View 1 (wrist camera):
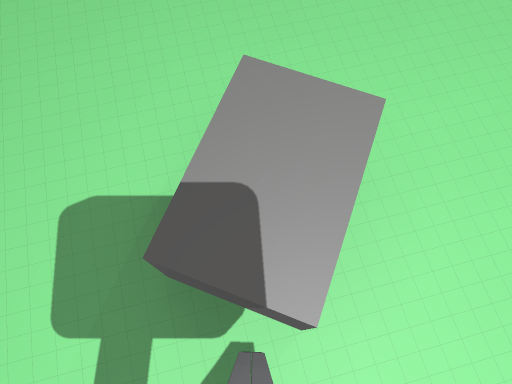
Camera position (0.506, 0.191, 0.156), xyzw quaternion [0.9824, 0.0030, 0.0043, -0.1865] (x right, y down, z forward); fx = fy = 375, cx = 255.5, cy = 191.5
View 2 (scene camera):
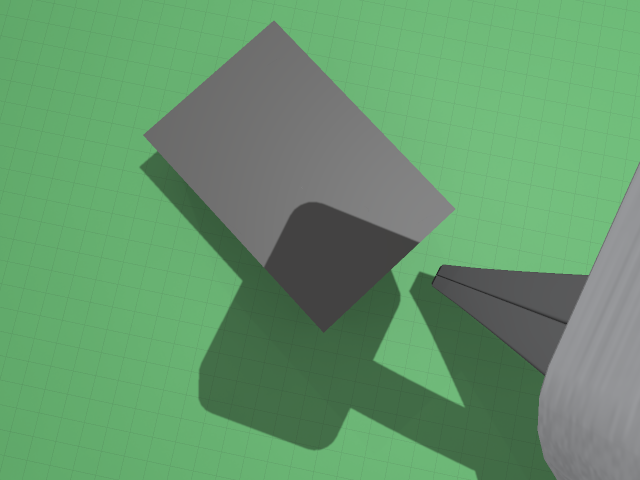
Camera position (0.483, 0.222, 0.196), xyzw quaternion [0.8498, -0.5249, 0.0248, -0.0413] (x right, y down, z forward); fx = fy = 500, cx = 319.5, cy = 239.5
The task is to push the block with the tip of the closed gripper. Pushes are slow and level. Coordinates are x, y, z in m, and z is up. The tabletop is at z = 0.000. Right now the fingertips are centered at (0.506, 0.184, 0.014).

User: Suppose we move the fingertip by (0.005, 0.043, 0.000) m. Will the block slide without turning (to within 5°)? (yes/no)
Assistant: yes

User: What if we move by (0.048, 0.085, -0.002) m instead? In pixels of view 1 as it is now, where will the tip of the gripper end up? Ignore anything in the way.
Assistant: (365, 146)
